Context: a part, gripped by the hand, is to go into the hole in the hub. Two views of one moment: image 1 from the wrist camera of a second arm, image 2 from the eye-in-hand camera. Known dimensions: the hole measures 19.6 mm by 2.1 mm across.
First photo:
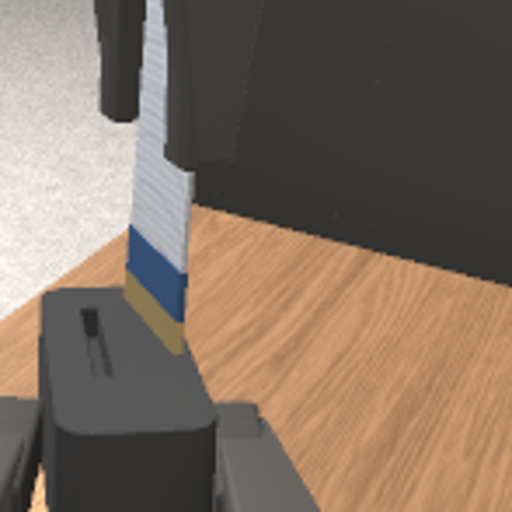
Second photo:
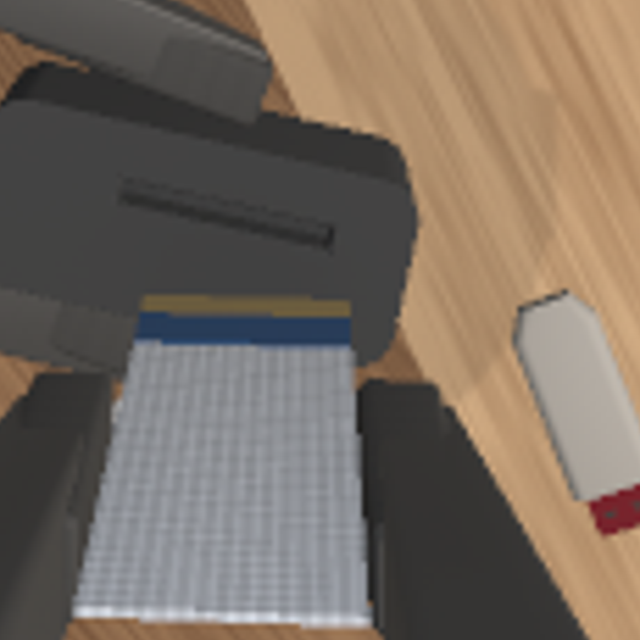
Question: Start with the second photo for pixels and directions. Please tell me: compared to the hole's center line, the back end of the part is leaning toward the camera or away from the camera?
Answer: Away

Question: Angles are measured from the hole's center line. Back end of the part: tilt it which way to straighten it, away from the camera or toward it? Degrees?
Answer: Toward the camera, 3°

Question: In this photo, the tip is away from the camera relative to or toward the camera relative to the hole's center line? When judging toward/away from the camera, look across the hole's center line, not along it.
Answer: Away

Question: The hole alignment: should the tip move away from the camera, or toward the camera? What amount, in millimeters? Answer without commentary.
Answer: Toward, 8 mm

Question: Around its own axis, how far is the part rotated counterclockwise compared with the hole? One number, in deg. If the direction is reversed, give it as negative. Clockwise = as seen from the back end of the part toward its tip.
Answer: 12

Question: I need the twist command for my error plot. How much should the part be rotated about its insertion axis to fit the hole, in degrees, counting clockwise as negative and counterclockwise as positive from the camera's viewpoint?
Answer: -12°
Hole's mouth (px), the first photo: (97, 339)
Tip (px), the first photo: (151, 324)
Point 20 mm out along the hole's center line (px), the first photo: (101, 179)
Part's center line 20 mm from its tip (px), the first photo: (162, 168)
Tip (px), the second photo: (246, 303)
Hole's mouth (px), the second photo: (224, 215)
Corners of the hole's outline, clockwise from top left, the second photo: (122, 180), (332, 228), (327, 251), (117, 202)
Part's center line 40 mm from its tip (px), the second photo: (227, 534)
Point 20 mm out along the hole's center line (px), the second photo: (215, 291)
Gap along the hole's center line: 0 mm
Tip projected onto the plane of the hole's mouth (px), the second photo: (246, 302)
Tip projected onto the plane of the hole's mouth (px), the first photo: (151, 325)
